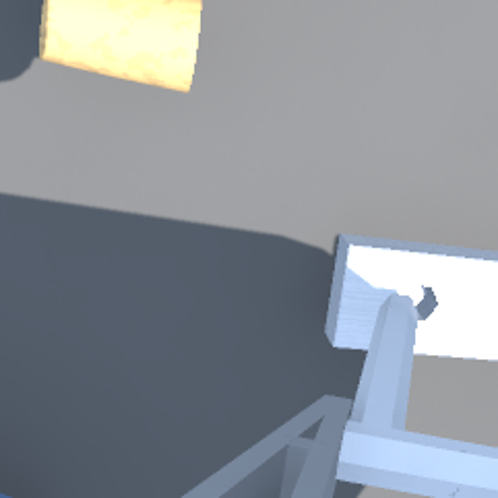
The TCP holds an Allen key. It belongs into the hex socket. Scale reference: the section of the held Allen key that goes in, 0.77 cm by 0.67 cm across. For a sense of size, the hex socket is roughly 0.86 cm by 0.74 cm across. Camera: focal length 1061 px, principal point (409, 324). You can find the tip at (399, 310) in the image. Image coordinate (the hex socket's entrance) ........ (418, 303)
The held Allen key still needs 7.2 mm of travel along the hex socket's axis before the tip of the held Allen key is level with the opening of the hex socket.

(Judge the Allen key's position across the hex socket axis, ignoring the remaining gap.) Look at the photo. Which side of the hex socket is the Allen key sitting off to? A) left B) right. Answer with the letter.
A

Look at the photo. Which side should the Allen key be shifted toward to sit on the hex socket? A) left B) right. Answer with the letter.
B

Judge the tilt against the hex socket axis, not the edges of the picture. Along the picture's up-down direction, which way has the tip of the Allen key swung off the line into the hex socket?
Downward

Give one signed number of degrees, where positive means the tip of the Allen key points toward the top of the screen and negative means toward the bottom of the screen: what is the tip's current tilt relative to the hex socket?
-3

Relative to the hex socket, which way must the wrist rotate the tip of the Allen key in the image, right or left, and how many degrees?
Left, 16 degrees

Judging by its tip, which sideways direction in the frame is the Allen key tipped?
Right
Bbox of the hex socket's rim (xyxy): [399, 284, 438, 321]
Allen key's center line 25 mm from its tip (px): (392, 346)
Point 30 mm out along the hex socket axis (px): (461, 352)
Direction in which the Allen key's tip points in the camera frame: [0.04, -0.26, 0.96]
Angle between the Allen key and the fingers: 0°
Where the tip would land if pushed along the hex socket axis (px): (390, 299)
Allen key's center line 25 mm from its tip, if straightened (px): (433, 353)
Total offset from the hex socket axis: 0.0060 m
